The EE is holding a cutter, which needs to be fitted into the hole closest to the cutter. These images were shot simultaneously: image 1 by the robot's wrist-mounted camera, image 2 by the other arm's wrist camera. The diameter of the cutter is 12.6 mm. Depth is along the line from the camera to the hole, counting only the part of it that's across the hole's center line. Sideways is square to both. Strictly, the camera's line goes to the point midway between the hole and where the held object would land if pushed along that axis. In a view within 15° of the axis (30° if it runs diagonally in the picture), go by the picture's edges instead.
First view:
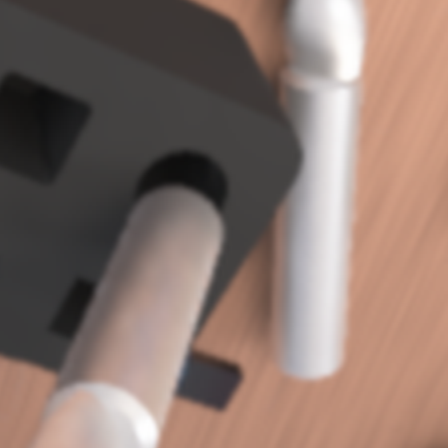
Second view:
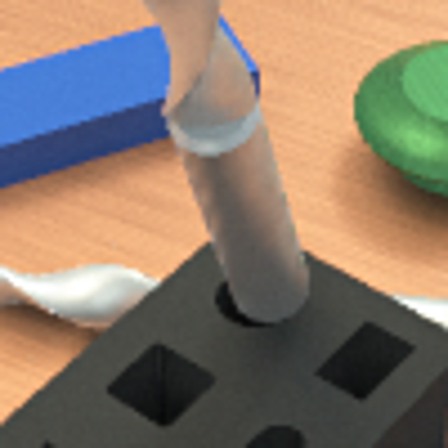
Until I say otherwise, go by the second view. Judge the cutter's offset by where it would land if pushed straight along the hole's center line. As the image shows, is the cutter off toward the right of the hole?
Yes
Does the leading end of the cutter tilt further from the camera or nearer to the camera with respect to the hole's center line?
Further
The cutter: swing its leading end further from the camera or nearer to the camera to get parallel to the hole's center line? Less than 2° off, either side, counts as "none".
Nearer
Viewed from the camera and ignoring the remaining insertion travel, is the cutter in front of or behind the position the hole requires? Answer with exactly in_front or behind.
in_front
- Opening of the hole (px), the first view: [181, 193]
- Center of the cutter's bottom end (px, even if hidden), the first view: [176, 227]
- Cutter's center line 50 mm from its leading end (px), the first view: [103, 418]
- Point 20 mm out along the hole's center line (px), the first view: [207, 266]
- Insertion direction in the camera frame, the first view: [-0.06, -0.53, 0.85]
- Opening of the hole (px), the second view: [254, 297]
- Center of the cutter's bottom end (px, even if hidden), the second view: [272, 289]
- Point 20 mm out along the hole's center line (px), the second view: [251, 208]
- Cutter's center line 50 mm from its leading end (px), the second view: [217, 126]
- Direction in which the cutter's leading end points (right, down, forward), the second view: [0.10, 0.43, 0.90]
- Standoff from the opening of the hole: 3.6 mm
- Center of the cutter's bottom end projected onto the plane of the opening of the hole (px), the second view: [272, 305]
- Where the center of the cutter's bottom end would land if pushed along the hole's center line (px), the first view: [172, 214]
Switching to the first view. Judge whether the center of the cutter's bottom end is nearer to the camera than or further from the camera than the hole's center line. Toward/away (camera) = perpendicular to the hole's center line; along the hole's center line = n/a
Further
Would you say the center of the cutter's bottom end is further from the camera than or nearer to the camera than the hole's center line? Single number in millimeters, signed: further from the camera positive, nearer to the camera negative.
+2.6
